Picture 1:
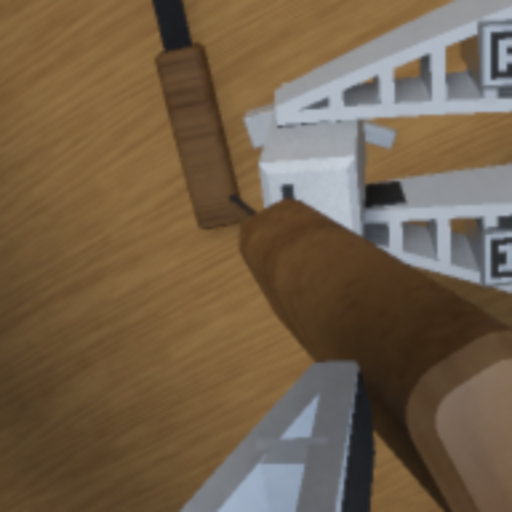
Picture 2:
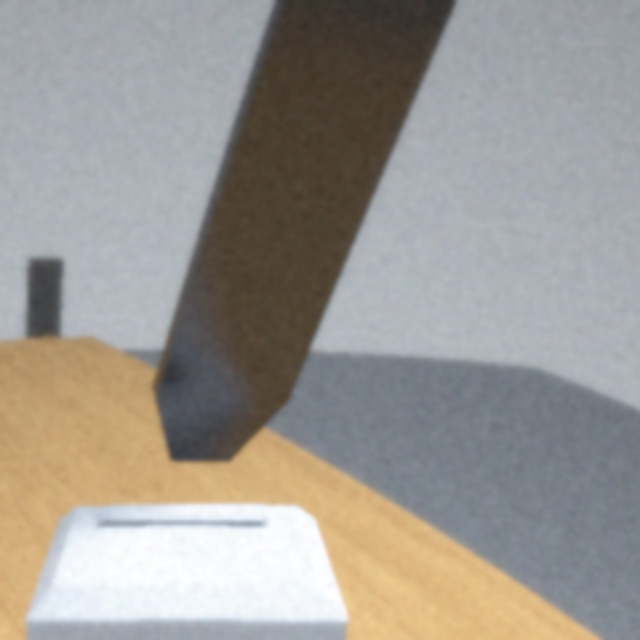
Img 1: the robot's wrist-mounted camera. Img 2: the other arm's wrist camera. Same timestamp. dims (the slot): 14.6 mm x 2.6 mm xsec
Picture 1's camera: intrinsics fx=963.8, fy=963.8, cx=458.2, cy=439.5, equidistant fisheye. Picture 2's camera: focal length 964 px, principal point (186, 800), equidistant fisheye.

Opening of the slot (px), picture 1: (290, 214)
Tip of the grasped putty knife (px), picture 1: (239, 215)
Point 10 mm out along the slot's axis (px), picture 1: (286, 234)
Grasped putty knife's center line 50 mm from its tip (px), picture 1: (287, 258)
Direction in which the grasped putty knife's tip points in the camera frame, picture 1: [-0.38, -0.37, 0.85]
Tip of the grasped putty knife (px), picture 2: (199, 460)
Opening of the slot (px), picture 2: (179, 520)
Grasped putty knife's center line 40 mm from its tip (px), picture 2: (339, 75)
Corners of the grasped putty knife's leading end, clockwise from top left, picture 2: (168, 457), (227, 458), (229, 462), (170, 461)
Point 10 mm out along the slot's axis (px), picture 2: (179, 410)
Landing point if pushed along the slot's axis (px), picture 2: (199, 480)
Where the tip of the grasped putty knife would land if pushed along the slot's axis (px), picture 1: (240, 211)

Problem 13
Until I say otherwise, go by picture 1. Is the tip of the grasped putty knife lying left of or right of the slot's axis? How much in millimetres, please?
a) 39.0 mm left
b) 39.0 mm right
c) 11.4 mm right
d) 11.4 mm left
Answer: d

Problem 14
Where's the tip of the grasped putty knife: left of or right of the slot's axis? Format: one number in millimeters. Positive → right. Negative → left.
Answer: -11.4

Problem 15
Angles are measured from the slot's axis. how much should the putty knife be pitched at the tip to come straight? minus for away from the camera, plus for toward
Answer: +21°

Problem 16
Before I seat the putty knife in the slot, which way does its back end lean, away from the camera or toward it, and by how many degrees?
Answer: Toward the camera, by 21 degrees.

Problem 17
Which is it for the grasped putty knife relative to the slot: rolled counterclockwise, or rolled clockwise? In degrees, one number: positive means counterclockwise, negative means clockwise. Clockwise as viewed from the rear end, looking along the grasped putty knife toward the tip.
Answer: 21

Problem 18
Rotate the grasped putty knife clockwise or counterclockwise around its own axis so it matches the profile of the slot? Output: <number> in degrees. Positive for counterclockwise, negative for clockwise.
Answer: -21

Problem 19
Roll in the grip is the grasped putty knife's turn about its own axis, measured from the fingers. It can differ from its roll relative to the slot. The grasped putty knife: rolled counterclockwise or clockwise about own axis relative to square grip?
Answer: Counterclockwise

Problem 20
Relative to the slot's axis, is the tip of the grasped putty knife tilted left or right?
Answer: Left

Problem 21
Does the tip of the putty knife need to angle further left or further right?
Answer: Further right
